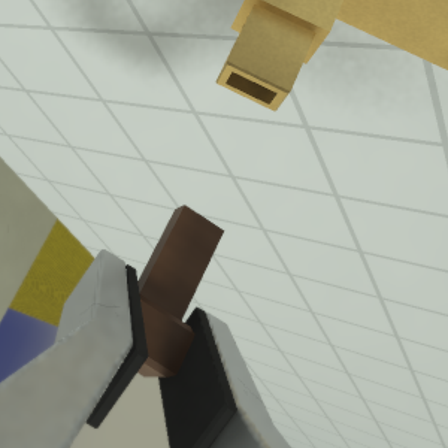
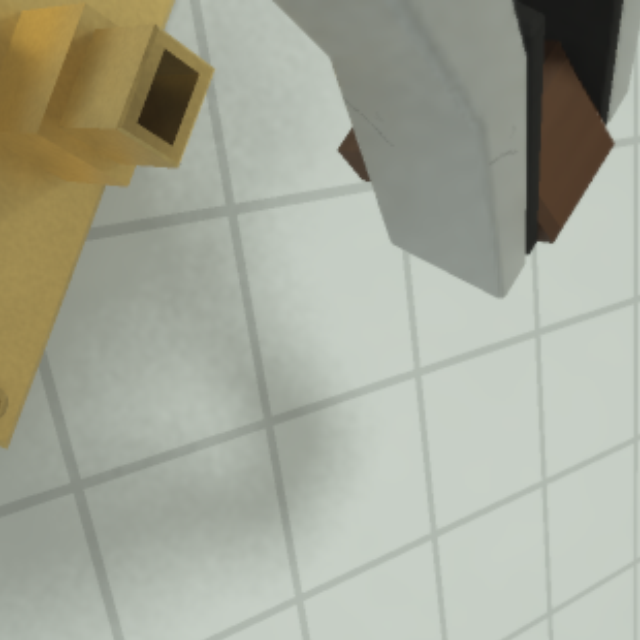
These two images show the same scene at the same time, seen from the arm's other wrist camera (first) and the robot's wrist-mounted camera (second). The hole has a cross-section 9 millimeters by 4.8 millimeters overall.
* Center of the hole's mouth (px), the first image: x=251, y=88
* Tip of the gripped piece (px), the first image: x=199, y=220
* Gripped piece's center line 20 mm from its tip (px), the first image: x=151, y=317
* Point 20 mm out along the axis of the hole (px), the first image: x=209, y=178
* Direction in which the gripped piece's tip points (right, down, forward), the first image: [0.47, -0.77, 0.42]
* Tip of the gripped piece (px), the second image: x=371, y=133
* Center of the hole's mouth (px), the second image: x=168, y=98
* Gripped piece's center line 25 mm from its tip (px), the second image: x=538, y=144
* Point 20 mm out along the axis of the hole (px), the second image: x=270, y=97
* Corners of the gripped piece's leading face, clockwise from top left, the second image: x=379, y=86, x=403, y=118, x=362, y=180, x=337, y=150
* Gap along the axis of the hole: 24 mm
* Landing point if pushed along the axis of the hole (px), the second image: x=247, y=130
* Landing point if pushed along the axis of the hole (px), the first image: x=246, y=117
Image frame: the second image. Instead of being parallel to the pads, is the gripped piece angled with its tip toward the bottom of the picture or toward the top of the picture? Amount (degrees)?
Up, 2 degrees
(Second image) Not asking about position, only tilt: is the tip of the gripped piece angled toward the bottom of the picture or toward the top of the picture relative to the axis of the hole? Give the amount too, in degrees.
Up, 1 degree
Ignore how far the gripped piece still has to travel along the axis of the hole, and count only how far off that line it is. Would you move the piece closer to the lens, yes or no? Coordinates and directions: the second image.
Yes
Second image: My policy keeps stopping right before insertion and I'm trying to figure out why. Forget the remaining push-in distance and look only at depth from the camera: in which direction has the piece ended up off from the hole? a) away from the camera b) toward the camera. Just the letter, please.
a
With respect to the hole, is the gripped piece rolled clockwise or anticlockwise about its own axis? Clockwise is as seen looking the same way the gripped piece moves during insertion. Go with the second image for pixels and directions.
Clockwise
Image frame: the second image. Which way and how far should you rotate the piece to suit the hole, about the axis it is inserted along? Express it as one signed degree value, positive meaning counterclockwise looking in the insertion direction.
+13°
